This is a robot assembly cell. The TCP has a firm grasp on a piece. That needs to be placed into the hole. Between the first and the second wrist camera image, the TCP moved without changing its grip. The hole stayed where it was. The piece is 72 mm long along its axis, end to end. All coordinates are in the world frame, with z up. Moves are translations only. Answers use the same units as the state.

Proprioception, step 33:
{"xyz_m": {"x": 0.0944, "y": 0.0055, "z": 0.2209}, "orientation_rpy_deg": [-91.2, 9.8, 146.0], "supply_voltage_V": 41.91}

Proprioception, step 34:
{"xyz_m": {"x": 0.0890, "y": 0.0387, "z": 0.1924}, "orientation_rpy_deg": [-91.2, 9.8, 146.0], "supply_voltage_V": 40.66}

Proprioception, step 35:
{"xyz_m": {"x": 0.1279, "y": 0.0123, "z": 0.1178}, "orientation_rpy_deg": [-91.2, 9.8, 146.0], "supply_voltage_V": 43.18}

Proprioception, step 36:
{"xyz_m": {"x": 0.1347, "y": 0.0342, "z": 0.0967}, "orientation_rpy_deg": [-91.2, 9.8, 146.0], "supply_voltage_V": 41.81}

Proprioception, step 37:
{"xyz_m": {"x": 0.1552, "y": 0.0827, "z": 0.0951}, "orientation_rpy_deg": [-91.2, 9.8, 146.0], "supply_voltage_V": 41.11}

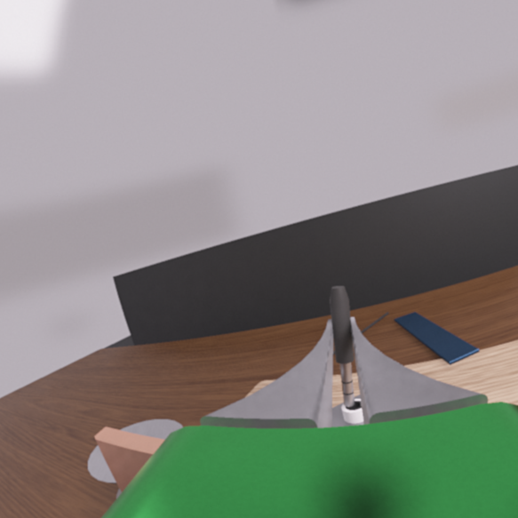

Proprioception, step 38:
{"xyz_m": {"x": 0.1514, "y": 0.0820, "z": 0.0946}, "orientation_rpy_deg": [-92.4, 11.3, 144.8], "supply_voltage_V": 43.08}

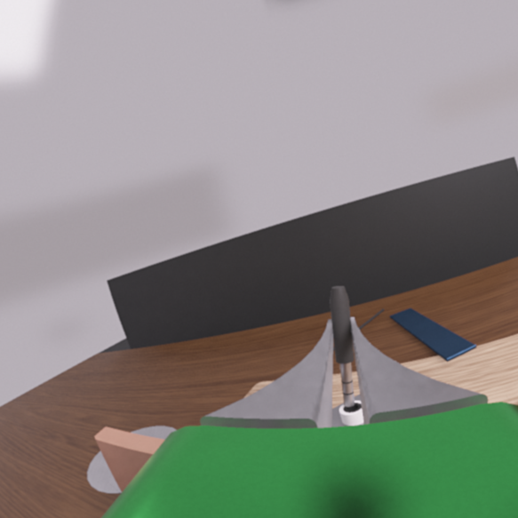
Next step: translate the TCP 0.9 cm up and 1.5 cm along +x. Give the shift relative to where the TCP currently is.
{"x": 0.0150, "y": 0.0000, "z": 0.0090}
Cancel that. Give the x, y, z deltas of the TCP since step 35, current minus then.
{"x": 0.0235, "y": 0.0697, "z": -0.0232}
